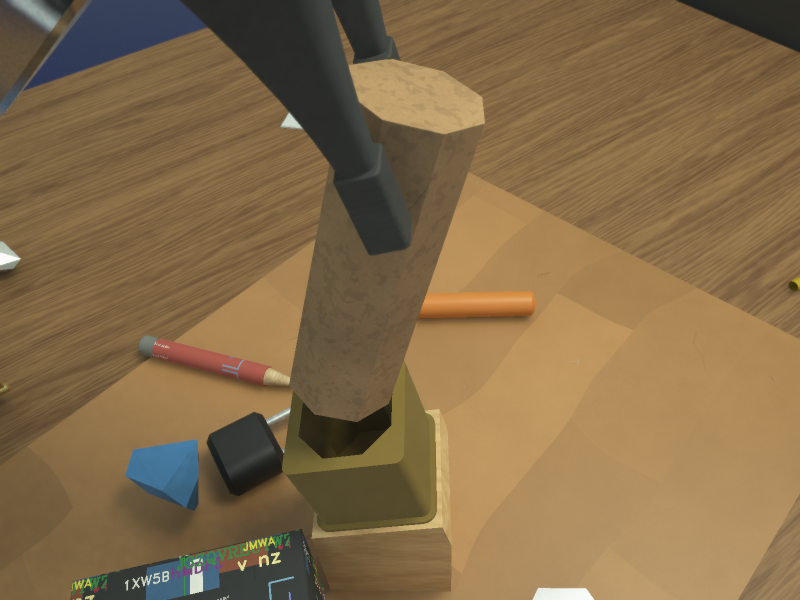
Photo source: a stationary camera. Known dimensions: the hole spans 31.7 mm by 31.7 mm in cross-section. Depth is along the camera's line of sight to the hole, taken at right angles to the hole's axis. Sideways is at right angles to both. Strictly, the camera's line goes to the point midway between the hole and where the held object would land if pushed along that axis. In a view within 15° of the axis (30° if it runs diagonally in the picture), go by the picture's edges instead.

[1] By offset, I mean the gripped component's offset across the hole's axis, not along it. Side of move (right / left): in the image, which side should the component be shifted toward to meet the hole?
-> Left
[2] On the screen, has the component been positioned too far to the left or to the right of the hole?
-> It has been positioned too far to the right.
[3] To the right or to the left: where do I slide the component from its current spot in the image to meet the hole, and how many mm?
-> To the left, 4 mm
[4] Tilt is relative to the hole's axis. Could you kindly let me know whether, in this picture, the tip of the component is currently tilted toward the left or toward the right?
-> The tip is tilted toward the left.
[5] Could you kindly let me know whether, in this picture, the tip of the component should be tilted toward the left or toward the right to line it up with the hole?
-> The tip should be tilted toward the right.
